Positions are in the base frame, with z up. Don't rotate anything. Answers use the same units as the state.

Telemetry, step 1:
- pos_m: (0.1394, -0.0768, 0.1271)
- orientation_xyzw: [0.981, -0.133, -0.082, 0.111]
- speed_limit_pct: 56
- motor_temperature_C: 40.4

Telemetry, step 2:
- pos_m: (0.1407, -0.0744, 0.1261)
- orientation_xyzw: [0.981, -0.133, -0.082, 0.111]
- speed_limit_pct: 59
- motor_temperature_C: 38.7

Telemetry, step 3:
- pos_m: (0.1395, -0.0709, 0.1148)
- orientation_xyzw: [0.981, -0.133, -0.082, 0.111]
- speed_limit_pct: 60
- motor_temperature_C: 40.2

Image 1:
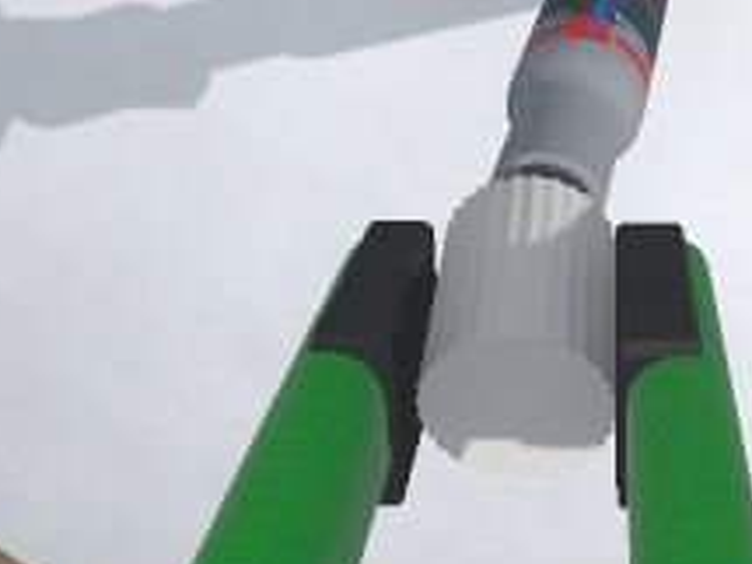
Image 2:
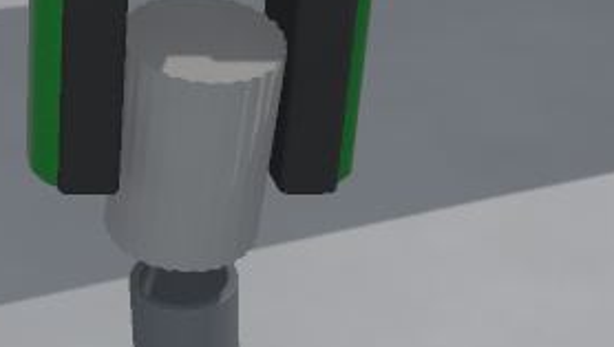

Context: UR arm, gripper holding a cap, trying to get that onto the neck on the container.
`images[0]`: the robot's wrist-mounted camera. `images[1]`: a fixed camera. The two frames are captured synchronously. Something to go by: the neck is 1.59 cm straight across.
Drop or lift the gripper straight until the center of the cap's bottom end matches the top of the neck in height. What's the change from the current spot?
(0.0000, 0.0000, -0.0095)
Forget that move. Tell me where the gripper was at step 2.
(0.1407, -0.0744, 0.1261)
